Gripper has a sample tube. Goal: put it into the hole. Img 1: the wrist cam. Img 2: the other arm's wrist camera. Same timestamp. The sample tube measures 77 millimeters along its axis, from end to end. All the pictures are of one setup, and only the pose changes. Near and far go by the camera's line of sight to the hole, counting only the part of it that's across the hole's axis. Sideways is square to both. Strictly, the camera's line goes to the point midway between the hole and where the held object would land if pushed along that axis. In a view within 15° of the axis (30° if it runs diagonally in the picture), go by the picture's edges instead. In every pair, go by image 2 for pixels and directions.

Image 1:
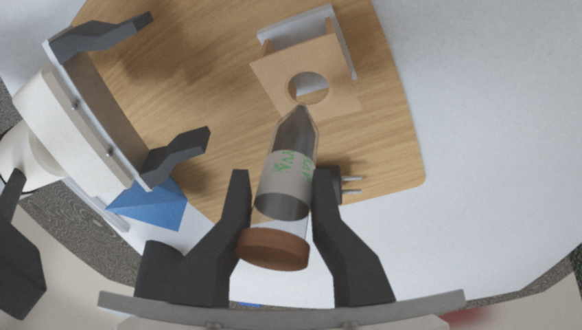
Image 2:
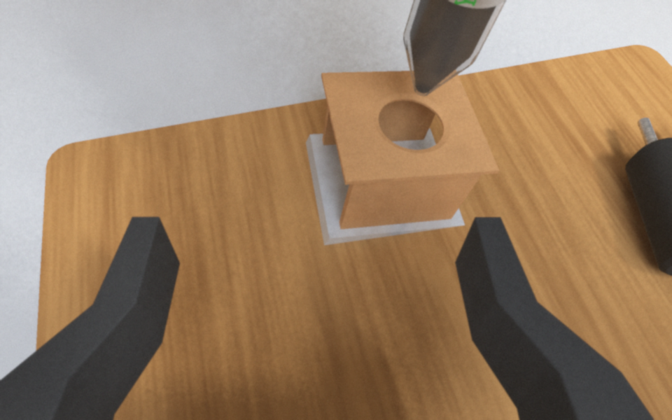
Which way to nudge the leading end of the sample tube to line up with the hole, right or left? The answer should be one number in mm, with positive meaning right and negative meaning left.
+0.8
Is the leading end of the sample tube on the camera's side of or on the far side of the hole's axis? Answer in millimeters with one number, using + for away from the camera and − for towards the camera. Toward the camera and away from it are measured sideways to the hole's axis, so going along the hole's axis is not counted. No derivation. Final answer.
-3.1
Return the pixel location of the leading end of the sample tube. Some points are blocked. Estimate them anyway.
[422, 89]
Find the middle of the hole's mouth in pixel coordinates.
[411, 121]

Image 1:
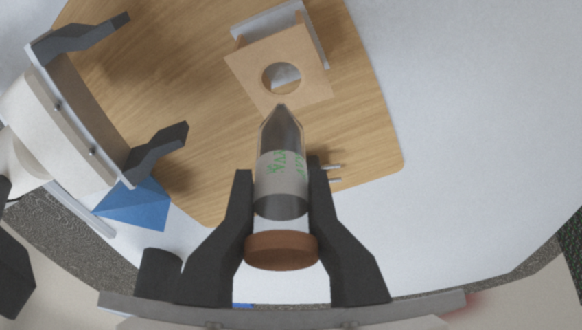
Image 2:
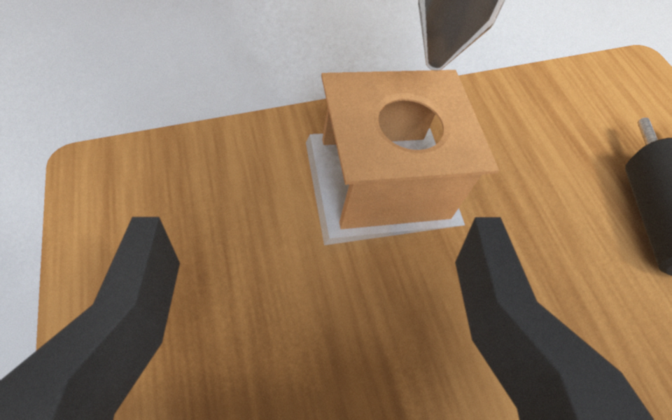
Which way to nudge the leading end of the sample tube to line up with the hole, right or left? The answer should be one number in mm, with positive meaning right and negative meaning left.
0.0
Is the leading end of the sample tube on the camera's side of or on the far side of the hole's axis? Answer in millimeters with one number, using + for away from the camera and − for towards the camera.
0.0
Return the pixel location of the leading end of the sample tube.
[434, 65]
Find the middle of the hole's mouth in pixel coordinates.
[411, 121]

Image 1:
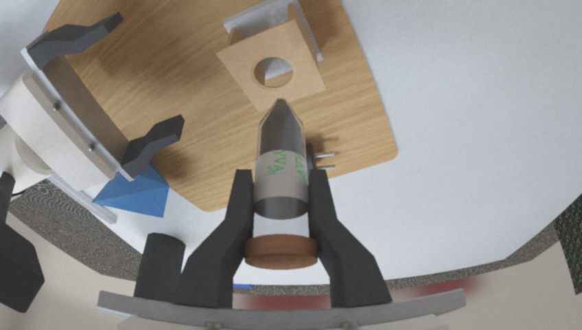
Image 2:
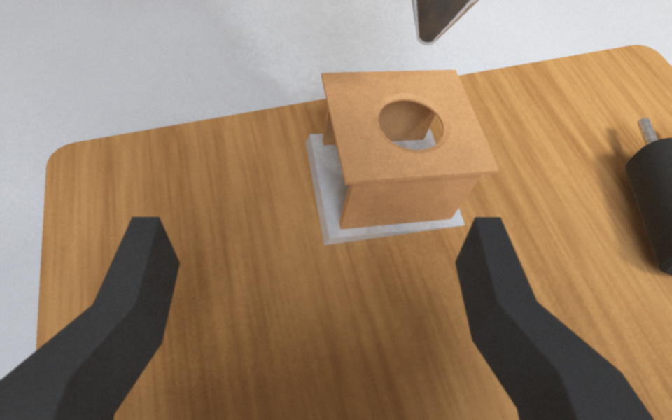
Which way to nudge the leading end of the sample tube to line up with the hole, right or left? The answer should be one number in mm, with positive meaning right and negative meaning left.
+4.9
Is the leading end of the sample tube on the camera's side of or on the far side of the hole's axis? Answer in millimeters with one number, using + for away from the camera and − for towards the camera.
+4.2
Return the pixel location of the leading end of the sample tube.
[425, 39]
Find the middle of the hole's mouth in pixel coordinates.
[411, 121]

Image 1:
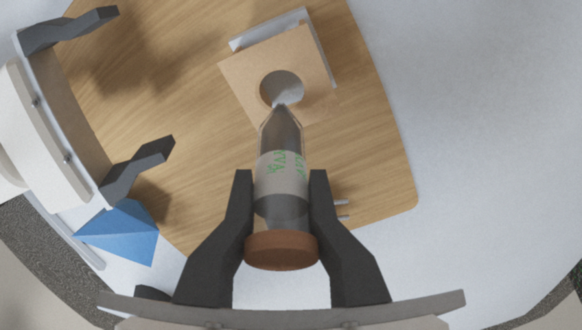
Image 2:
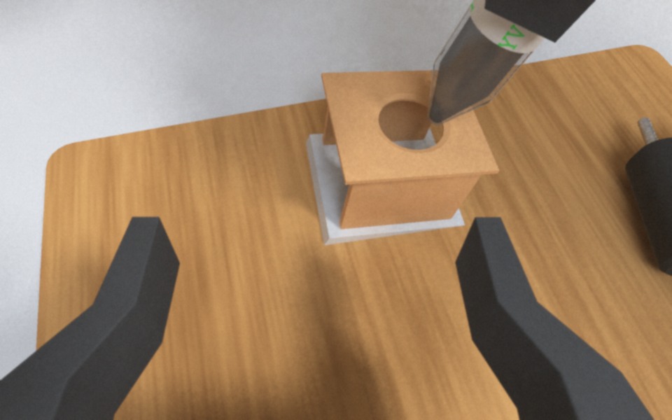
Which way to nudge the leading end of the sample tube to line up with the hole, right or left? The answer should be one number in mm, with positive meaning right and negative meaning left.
-6.5
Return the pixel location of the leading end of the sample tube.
[434, 119]
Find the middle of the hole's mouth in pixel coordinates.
[411, 121]
